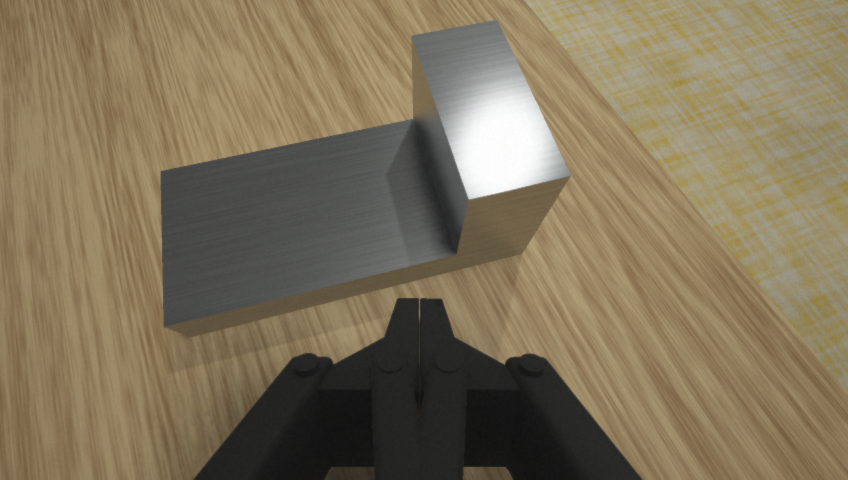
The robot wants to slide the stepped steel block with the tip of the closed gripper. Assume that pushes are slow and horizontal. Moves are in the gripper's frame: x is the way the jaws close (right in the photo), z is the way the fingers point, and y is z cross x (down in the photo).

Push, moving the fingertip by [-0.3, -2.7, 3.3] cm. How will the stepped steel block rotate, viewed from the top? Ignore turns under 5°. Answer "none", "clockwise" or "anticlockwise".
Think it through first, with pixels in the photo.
The push goes from [419, 333] to [410, 182].
In the photo, it goes mostly up.
The center of mass is at [385, 191]. Projected to the push's height, it's at [386, 197].
The push's line passes right of the center of mass.
Pushing up, right of the center of mass, turns it counterclockwise.
Answer: anticlockwise
